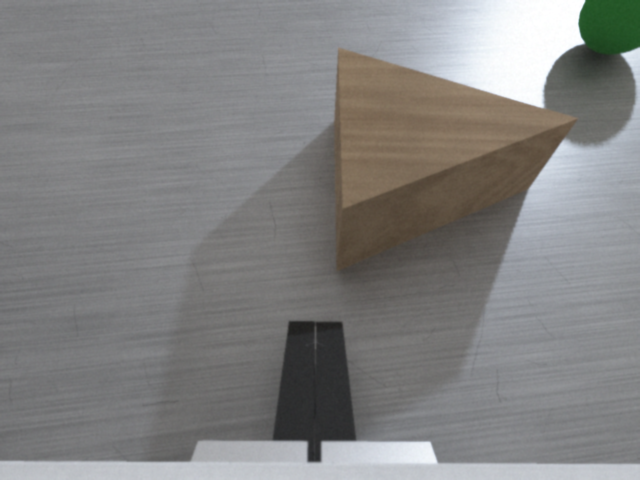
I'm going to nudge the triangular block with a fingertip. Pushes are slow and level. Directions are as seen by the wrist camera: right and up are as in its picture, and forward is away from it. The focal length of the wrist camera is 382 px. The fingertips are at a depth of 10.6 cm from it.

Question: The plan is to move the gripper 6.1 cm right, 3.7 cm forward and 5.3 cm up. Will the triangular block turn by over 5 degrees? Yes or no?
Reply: Yes

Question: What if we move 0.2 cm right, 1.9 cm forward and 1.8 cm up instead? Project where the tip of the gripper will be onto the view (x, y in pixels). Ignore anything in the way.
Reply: [322, 270]

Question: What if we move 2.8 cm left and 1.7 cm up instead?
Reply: [212, 279]

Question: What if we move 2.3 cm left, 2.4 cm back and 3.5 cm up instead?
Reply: [206, 210]
